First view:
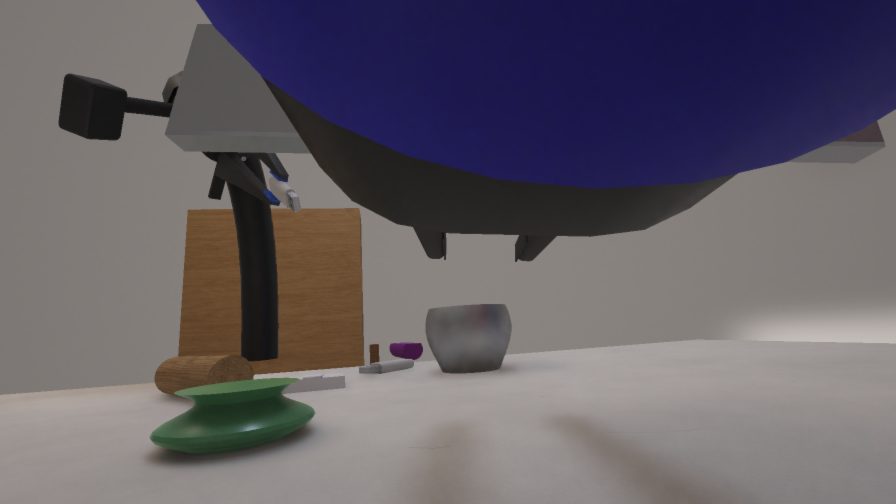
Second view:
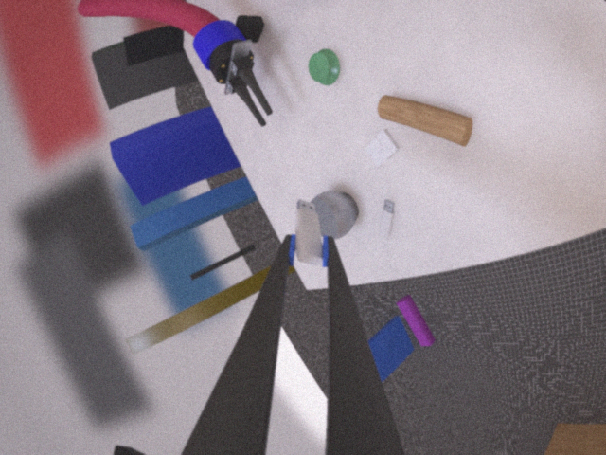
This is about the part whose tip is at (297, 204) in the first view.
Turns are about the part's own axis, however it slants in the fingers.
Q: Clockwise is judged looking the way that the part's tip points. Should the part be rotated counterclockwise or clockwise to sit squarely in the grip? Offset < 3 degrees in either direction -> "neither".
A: Counterclockwise

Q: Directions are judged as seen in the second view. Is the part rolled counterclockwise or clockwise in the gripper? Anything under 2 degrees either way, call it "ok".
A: Clockwise

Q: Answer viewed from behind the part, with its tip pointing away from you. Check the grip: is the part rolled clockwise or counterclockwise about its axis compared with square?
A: Clockwise
